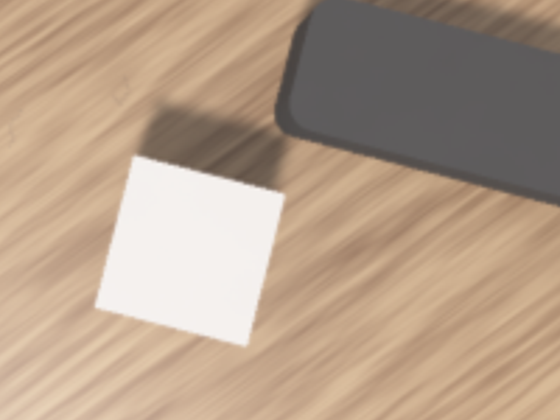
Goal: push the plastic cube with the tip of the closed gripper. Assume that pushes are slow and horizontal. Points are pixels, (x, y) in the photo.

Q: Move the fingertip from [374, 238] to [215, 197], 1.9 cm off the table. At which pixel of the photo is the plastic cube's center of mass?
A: [185, 247]

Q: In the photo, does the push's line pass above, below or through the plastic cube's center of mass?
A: Above it

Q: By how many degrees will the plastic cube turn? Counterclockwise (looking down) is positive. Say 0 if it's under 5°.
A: 27
